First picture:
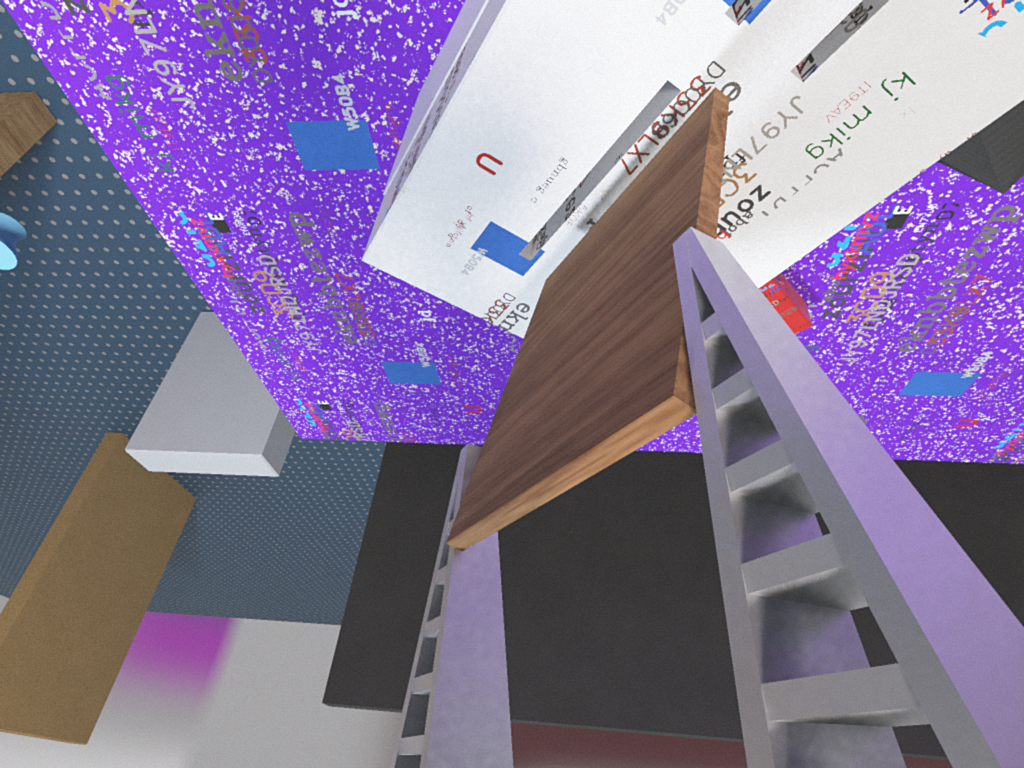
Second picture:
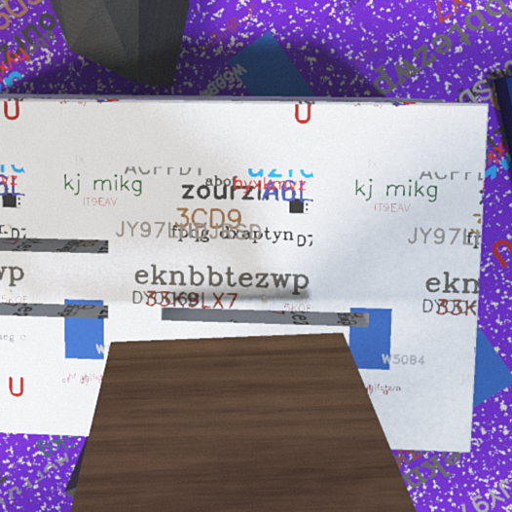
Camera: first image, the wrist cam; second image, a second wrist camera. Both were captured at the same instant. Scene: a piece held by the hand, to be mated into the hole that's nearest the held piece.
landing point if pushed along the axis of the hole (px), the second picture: [226, 312]
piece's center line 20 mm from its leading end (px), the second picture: [231, 399]
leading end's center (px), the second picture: [226, 342]
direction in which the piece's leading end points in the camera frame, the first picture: [0.27, -0.74, 0.62]
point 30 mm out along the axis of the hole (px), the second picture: [272, 368]
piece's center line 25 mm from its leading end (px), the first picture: [601, 276]
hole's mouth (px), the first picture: [588, 183]
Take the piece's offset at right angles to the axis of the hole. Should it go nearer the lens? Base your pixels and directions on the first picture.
No
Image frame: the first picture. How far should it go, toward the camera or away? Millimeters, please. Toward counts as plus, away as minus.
-7 mm
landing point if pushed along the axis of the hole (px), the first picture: [619, 153]
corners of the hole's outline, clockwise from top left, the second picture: [161, 306], [369, 313], [368, 327], [161, 320]
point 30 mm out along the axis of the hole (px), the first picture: [588, 266]
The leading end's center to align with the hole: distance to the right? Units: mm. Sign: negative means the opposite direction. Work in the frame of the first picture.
-7
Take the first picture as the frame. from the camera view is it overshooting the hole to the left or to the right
to the right
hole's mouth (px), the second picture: [263, 316]
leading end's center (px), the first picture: [622, 204]
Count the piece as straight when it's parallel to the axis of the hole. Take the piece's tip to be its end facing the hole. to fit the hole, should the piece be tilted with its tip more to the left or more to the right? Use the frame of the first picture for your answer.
left
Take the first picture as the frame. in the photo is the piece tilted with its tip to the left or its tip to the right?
right
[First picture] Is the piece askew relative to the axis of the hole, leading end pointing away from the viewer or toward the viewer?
away
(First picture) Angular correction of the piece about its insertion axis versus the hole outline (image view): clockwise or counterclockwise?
clockwise
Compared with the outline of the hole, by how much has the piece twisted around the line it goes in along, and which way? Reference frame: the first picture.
Anticlockwise, 3.0°.
